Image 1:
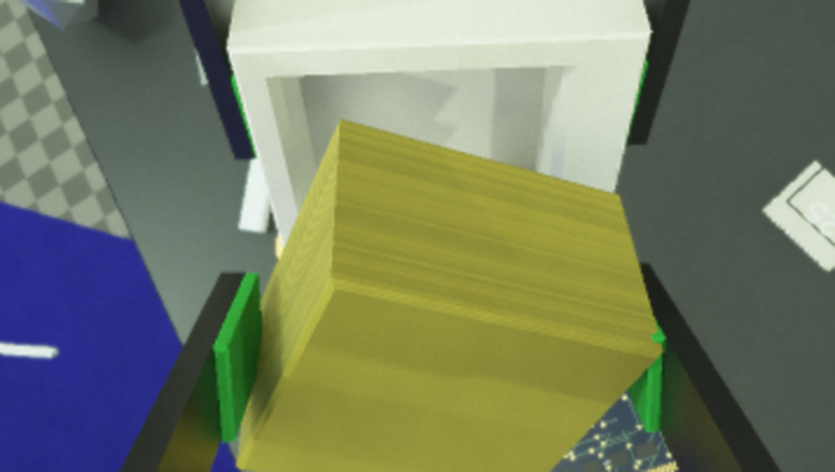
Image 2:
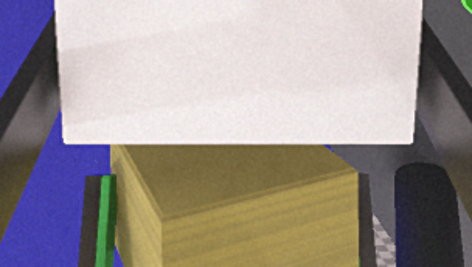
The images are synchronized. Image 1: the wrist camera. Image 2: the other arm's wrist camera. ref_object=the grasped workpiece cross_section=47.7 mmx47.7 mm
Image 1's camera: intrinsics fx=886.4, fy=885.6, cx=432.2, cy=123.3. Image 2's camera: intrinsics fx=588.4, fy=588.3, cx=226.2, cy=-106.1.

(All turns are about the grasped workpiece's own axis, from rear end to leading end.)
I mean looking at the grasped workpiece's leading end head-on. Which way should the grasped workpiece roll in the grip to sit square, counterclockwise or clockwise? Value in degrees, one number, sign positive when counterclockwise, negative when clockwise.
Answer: -22

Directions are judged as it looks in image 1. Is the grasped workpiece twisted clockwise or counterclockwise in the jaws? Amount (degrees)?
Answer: Clockwise, 22°
